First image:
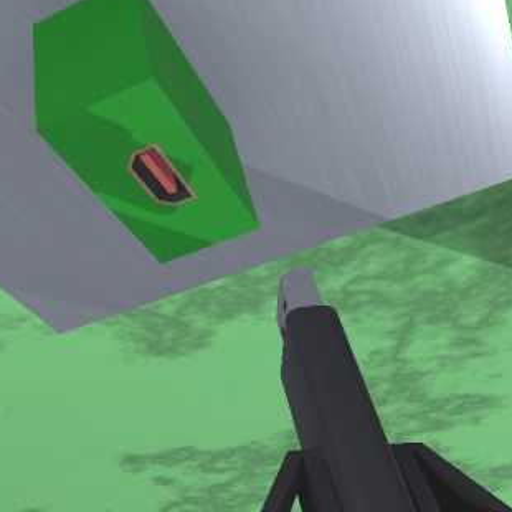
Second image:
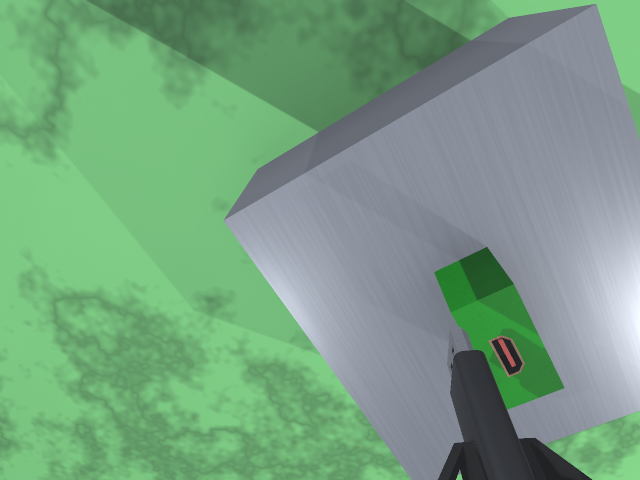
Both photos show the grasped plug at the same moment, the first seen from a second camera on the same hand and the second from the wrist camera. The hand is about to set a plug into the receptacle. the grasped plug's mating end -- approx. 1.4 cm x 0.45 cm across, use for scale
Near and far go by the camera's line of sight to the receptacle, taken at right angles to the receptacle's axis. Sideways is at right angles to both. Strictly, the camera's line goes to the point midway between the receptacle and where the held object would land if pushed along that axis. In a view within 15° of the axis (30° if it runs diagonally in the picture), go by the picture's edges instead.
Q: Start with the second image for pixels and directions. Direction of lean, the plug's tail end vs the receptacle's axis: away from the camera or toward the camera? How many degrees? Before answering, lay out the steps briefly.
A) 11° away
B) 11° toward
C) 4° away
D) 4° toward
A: If it were straight, the plug would be seen about 39° from end-on
It's seen about 50° from end-on
Its tail end leans 50 - 39 = 11° away from the camera, so its leading end points toward the camera
Final answer: A

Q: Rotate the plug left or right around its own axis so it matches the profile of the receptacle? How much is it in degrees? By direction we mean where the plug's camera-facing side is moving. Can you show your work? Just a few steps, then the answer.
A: Across its leading end, its midline runs from (448, 345) to (465, 344)
Matched to the receptacle, that would run from (448, 348) to (464, 342)
So it's rolled about 25° right
Final answer: Left, 25°

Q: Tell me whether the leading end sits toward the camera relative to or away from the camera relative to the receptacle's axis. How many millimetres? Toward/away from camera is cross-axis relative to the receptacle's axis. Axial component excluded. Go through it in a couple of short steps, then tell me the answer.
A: The second image: leading end at (456, 345), receptacle at (508, 355)
The first image: leading end at (291, 296), receptacle at (159, 178)
Let g be the gap along the axis, d the offset away from the second image's camera, and s the offset to the right in the second image
s ≈ -11.7 mm
In the second image it looks -7.1 mm out along the axis: 0.67 g + 0.74 d + 0.04 s = -7.1
In the first image it looks 22.3 mm out along the axis: 0.78 g - 0.6 d + 0.17 s = 22.3
Solving: g = 14.3 mm, d = -21.9 mm
Final answer: Toward, 21.9 mm
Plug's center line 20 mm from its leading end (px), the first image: (328, 408)
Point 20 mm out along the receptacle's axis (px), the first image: (179, 287)
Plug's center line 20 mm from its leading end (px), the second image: (479, 412)
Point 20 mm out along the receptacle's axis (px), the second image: (534, 404)
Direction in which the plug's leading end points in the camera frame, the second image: [0.00, -0.57, 0.82]
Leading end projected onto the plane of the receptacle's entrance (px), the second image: (445, 315)
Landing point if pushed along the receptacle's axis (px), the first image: (269, 224)

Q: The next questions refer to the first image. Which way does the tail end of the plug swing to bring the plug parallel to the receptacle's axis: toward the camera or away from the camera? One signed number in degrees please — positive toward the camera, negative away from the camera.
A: -11

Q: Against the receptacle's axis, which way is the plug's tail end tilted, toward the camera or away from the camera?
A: Toward
